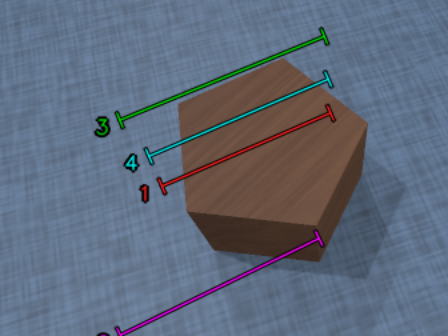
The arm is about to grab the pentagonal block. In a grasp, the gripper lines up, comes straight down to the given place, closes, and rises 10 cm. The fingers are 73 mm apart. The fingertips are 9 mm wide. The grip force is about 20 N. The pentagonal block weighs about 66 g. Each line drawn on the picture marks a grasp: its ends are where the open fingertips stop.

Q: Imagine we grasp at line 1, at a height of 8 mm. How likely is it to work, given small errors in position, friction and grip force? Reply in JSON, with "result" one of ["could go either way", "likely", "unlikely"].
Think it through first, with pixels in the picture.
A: Open fingertips: (161, 186) and (330, 113)
Way in: clear.
The fingers overlap it by 31 mm from their tips.
Width at the pads: 48 mm
Once gripped, the pads press on it about 20° from head-on.
Weight: about 66 g
Center of mass: (273, 167), 18 mm horizontally from the middle of where it's gripped
The pads can hold that.
Answer: {"result": "likely"}
